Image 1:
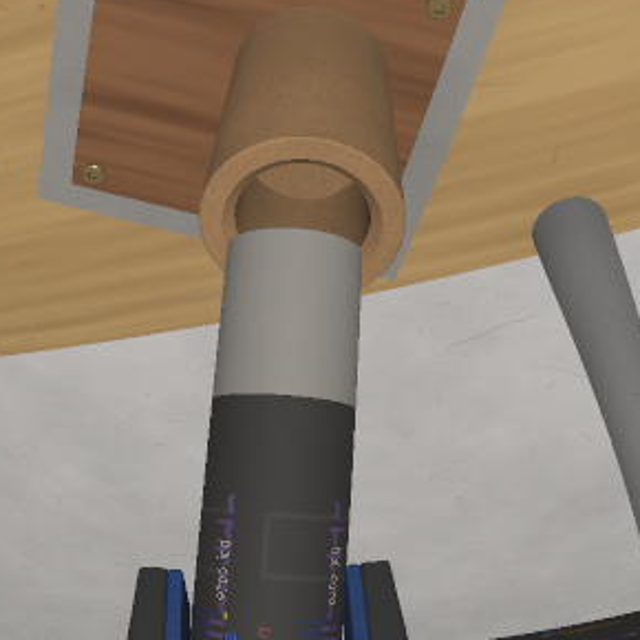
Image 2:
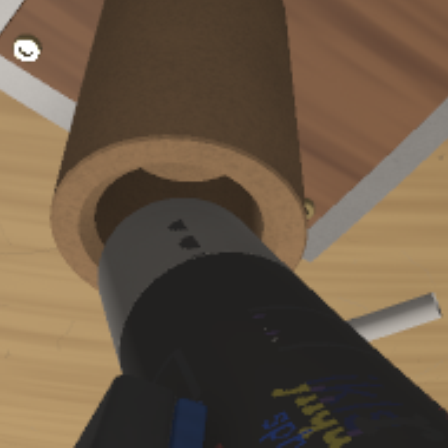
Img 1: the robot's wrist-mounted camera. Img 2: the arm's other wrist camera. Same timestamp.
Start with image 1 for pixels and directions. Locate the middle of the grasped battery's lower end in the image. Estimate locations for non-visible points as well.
(295, 249)
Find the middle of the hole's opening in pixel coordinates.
(301, 227)
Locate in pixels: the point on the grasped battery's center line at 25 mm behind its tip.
(283, 408)
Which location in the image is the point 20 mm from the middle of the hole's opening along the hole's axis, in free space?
(296, 310)
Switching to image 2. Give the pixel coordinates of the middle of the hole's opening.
(178, 236)
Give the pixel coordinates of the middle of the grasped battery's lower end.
(181, 276)
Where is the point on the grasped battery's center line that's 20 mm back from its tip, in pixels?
(215, 333)
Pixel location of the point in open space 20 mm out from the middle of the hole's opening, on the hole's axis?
(171, 356)
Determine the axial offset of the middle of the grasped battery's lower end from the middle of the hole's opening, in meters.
0.0065
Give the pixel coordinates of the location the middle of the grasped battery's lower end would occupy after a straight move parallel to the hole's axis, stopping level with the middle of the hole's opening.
(183, 240)
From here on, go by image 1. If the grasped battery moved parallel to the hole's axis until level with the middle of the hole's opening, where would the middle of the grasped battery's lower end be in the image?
(296, 224)
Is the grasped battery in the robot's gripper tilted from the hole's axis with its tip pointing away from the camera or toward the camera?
Toward
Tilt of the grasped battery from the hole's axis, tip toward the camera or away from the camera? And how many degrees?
32.0° toward
